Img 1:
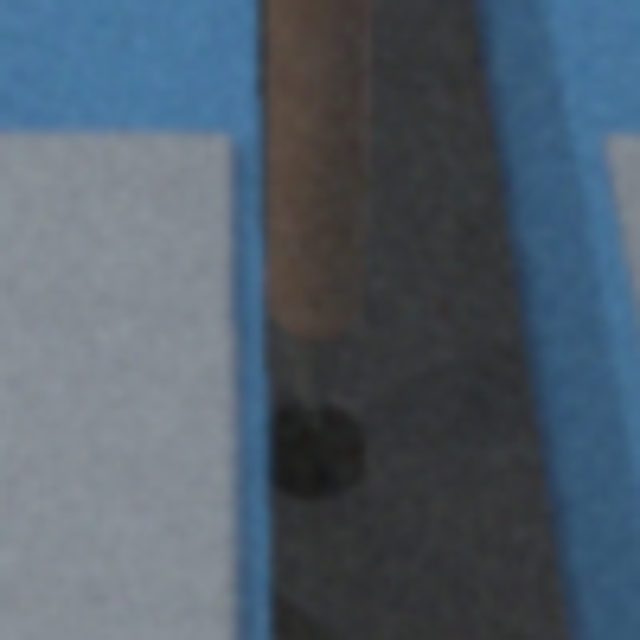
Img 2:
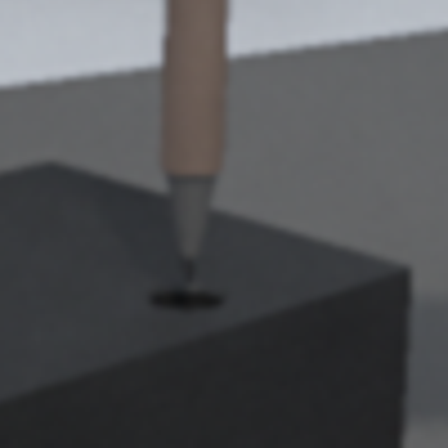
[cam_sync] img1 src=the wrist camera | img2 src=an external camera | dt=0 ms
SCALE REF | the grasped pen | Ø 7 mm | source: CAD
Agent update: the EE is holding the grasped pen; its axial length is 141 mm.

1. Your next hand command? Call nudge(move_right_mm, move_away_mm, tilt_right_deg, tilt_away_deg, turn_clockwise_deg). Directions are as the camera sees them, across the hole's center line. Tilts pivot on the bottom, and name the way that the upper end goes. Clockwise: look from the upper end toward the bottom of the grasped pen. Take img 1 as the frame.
nudge(-0.1, 0.0, 0, 0, 0)
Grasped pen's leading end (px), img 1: [313, 428]
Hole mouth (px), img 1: [312, 443]
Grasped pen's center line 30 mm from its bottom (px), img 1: [318, 120]
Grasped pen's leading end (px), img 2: [188, 283]
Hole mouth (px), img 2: [187, 297]
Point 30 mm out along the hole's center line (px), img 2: [195, 34]
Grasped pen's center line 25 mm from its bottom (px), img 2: [194, 64]
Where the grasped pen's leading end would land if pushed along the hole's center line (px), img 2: [187, 297]
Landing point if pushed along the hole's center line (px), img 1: [312, 443]
